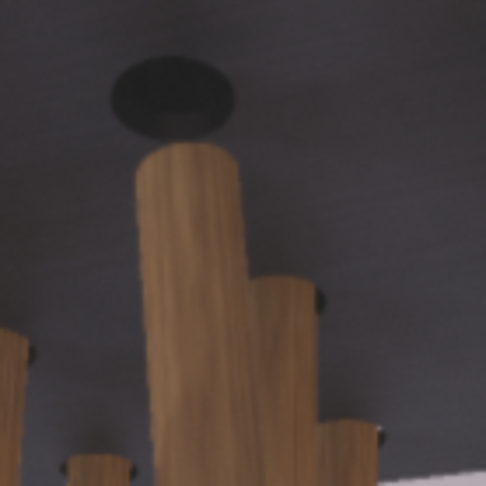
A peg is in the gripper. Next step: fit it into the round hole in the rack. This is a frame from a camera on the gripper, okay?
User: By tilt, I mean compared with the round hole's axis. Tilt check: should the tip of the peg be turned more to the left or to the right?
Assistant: right

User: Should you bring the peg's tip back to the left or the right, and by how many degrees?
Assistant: The right, 5°

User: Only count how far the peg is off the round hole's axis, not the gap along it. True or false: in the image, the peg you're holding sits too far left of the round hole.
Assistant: False

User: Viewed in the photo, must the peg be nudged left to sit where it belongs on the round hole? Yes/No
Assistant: Yes

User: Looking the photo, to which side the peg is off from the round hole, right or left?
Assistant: Right
